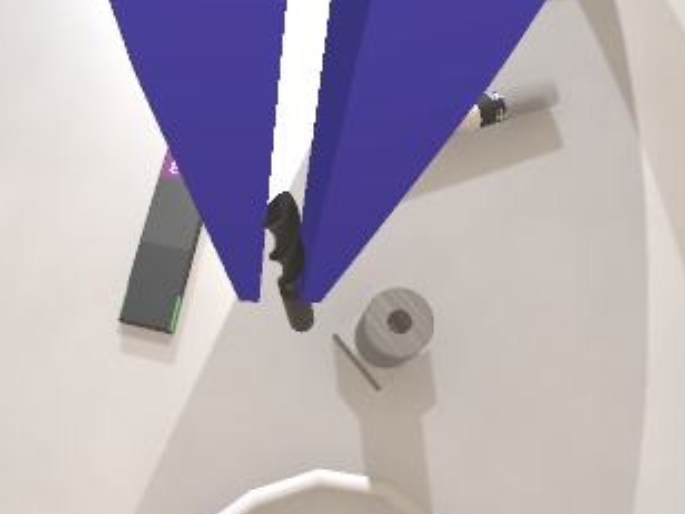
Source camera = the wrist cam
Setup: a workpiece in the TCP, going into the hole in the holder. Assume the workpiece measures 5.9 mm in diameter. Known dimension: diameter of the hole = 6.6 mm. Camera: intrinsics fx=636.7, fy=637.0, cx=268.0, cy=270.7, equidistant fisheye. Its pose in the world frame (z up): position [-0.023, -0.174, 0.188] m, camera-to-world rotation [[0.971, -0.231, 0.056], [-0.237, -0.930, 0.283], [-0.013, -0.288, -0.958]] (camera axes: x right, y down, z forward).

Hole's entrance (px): [399, 321]
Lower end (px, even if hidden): [301, 320]
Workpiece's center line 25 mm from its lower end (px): [295, 292]
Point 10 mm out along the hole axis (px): [407, 312]
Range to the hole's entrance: 16.5 cm
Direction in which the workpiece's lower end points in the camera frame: [0.10, 0.29, 0.95]
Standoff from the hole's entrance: 11.8 mm
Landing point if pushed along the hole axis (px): [300, 330]
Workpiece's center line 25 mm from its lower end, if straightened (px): [306, 293]
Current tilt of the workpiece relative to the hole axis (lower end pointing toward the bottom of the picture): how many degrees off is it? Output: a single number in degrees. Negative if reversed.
0
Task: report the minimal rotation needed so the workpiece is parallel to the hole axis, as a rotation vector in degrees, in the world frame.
[1, 5, 0]
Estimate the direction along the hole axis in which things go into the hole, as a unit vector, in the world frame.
[0.00, 0.00, -1.00]
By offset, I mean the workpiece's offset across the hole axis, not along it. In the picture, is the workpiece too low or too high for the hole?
It's too low in the picture.
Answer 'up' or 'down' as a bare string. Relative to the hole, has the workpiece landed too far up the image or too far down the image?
down
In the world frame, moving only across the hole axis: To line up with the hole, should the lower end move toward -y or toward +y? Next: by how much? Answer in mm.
4.2 mm -y
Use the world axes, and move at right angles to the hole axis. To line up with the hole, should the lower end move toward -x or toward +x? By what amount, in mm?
25.4 mm +x
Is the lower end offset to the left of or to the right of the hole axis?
Left
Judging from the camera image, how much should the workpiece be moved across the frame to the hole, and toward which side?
25.7 mm toward the right
